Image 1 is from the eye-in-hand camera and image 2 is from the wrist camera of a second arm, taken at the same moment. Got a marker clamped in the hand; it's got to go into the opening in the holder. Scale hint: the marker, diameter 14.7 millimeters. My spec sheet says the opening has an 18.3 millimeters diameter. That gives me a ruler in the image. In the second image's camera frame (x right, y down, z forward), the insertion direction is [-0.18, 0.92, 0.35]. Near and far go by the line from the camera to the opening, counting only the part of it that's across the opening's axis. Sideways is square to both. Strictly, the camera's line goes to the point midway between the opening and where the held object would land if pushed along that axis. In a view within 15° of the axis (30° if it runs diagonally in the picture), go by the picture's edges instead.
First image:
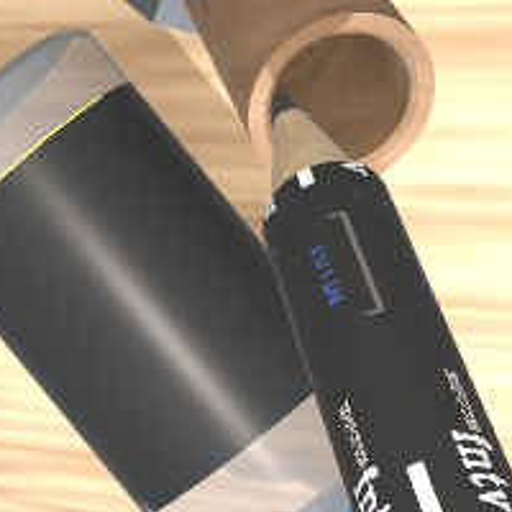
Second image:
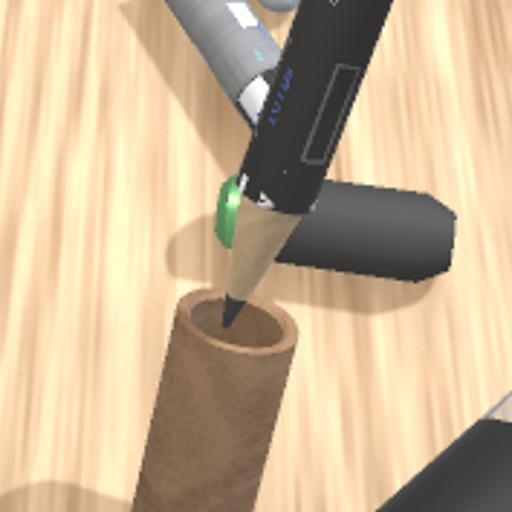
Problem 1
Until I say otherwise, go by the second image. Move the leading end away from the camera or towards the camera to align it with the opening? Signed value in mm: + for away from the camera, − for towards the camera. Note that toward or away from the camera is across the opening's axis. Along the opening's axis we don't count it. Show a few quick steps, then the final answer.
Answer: The second image: leading end at (225, 326), opening at (237, 319)
The first image: leading end at (279, 97), opening at (341, 104)
Let g be the gap along the axis, d the offset away from the second image's camera, and s the offset to the right in the second image
s ≈ -2.0 mm
In the second image it looks -1.8 mm out along the axis: 0.88 g + 0.48 d = -1.8
In the first image it looks -5.7 mm across the axis (right is positive): 0.77 d - 0.64 s = -5.7
Solving: g = 2.9 mm, d = -9.1 mm
=> 9.1
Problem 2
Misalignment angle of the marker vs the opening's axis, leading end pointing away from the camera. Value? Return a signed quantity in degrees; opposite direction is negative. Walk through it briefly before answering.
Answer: Leading end at (225, 326)
50 mm back along its center line: (313, 88)
If it were straight, that would be at (284, 79)
The difference has a component of 0.3 px towards the camera
At about 1.87 px/mm, that's 0.3 / 1.87 = 0.2 mm
Its tail end leans asin(0.2 / 50) = 0° that way
=> 0
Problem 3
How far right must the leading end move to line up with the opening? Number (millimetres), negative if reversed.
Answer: 2.0
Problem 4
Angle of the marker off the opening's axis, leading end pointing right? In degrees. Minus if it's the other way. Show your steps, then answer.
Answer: Leading end at (225, 326)
50 mm back along its center line: (313, 88)
If it were straight, that would be at (284, 79)
The difference has a component of 31.0 px right
At about 5.79 px/mm, that's 31.0 / 5.79 = 5.4 mm
Its tail end leans asin(5.4 / 50) = 6° that way, so its leading end points left
=> -6
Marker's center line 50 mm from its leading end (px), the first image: (366, 323)
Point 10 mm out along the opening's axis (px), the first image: (360, 135)
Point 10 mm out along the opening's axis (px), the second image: (248, 274)
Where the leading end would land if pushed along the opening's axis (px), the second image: (222, 339)
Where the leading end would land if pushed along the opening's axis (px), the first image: (275, 88)
